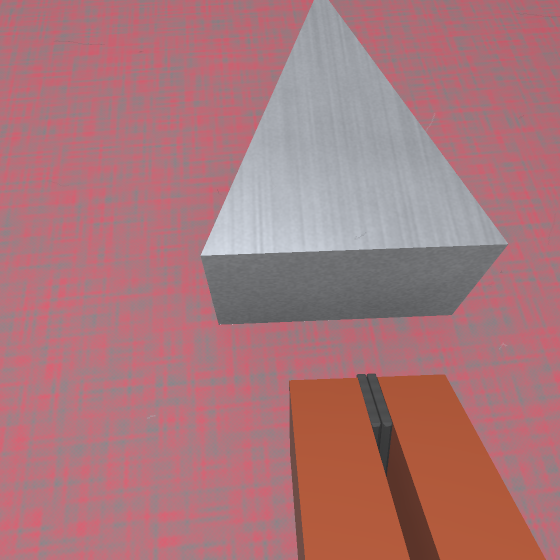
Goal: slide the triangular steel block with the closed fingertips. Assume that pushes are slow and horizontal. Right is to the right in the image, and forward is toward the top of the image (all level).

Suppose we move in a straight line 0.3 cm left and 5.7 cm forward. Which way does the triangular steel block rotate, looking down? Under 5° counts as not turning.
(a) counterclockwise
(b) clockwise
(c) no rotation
c

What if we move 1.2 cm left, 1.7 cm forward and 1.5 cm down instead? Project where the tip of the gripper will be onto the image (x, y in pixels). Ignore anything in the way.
(300, 355)
